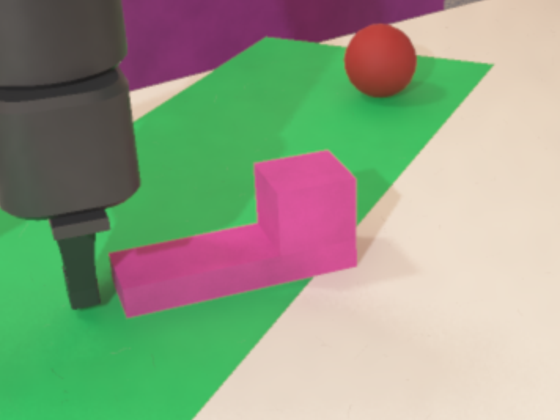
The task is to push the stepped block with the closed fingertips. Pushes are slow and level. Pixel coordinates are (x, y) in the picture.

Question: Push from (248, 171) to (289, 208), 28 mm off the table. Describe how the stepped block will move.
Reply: It slides, and turns clockwise by about 20° (seen from above).
